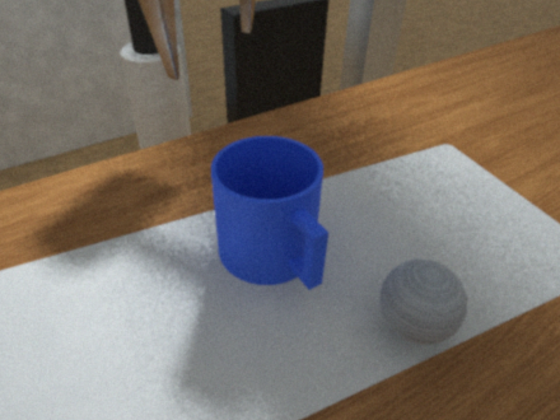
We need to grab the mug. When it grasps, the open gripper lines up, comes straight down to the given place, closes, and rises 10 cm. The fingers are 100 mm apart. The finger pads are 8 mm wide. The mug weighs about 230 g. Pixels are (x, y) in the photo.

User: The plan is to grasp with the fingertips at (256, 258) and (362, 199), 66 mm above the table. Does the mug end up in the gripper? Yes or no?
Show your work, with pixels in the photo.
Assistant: Way in: clear.
The fingers overlap it by 10 mm from their tips.
Width at the pads: 11 mm
Once gripped, the pads press on it head-on.
Weight: about 230 g
Center of mass: (270, 220), 48 mm horizontally from the middle of where it's gripped
The pads can hold that.
Answer: Yes
